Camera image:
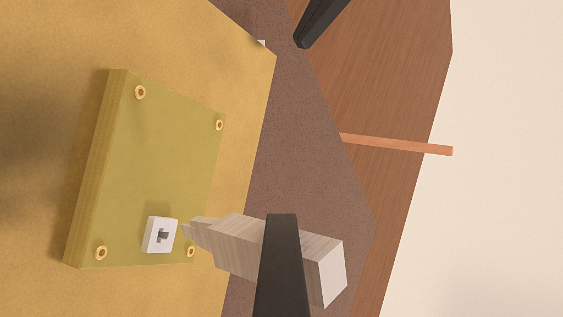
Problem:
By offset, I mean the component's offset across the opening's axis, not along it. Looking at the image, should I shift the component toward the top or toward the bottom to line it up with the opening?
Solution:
Shift it toward the bottom of the image.
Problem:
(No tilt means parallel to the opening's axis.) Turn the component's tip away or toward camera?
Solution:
toward
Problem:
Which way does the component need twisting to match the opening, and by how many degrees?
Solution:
Clockwise, 31°
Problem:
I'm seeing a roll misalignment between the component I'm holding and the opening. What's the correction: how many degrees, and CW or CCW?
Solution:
31° CW
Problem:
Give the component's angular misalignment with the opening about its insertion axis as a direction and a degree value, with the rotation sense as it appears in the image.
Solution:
anticlockwise 31 deg
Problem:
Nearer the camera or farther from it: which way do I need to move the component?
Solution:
Farther from it.
